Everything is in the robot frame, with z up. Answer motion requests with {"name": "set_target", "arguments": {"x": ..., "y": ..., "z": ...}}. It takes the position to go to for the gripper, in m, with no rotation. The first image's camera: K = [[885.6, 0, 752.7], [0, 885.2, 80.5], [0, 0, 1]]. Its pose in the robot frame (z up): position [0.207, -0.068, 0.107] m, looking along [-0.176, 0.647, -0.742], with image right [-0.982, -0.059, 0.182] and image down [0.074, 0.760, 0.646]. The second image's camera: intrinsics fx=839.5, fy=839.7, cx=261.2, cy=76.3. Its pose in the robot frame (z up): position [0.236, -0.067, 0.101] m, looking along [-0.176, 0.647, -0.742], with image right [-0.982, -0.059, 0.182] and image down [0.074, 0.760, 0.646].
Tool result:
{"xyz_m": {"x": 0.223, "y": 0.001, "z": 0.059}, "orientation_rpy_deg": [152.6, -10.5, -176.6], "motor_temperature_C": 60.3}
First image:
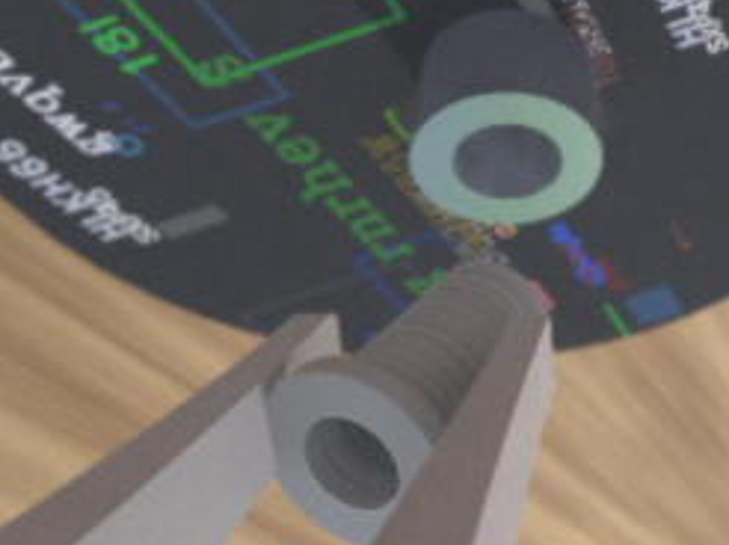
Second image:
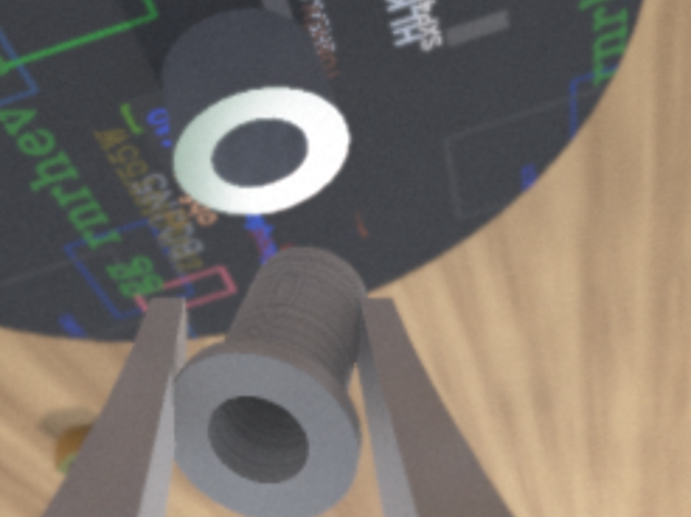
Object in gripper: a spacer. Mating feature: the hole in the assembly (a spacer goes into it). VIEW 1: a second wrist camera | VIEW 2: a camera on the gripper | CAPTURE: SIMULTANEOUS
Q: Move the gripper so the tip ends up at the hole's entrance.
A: {"name": "set_target", "arguments": {"x": 0.223, "y": 0.006, "z": 0.033}}

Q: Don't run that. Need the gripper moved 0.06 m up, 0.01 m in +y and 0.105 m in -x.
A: {"name": "set_target", "arguments": {"x": 0.118, "y": 0.011, "z": 0.119}}
